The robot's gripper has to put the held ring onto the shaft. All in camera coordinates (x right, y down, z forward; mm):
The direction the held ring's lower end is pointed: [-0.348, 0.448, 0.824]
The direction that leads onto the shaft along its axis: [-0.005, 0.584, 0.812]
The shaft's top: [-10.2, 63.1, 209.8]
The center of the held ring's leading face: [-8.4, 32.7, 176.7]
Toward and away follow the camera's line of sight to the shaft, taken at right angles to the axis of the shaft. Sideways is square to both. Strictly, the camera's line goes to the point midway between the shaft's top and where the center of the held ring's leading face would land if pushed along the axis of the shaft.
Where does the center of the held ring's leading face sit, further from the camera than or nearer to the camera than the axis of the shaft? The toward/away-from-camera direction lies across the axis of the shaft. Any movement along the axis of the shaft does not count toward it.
further
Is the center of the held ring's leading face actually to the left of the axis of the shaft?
no
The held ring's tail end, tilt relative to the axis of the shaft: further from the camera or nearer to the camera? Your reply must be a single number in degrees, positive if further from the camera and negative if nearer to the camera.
-9
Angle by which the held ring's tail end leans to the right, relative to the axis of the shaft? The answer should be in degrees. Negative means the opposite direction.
19
